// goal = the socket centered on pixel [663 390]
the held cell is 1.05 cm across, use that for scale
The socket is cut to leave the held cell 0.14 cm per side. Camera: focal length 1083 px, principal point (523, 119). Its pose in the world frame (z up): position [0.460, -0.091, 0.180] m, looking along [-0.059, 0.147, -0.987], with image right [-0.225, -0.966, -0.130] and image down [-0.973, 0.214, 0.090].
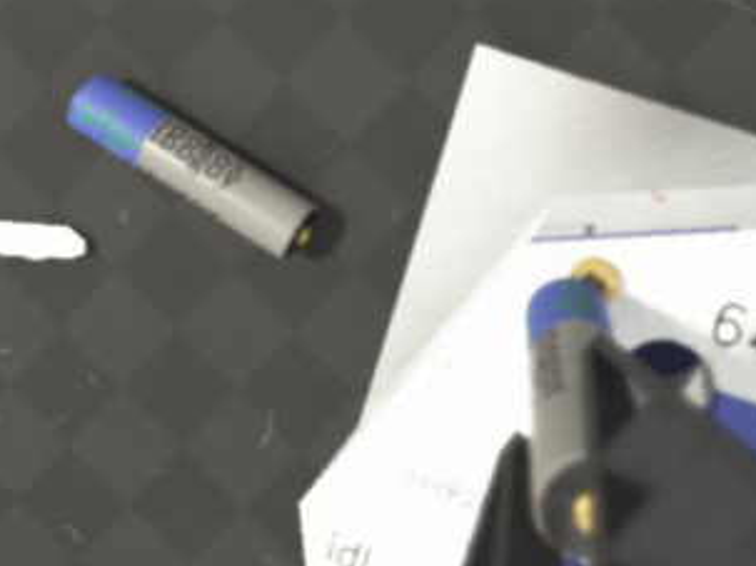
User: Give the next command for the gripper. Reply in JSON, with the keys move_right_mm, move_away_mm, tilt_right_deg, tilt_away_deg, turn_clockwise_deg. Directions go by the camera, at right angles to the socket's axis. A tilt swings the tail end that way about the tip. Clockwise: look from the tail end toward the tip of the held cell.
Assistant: {"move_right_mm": 13.6, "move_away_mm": 8.8, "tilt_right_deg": -9, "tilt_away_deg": -5, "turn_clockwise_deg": 0}
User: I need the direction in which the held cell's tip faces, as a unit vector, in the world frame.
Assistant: [0.14, 0.12, -0.98]
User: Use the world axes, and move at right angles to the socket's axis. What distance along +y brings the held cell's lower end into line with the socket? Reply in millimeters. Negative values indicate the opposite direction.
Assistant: -10
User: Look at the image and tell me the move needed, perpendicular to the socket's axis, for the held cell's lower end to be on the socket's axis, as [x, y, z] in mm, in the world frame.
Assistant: [-13.1, -9.5, 0.0]
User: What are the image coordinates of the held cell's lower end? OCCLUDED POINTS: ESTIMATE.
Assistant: (565, 315)
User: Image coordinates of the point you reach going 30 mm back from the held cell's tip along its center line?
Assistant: (583, 430)
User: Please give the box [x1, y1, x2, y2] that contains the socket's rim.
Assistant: [611, 340, 715, 440]
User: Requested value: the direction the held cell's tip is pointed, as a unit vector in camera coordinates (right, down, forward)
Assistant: [-0.02, -0.20, 0.98]
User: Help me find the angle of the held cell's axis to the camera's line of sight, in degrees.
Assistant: 22 degrees
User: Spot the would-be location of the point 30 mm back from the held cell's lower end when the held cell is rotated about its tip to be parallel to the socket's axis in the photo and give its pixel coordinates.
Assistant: (537, 397)
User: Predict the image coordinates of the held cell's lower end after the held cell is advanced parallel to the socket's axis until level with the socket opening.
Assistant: (568, 306)
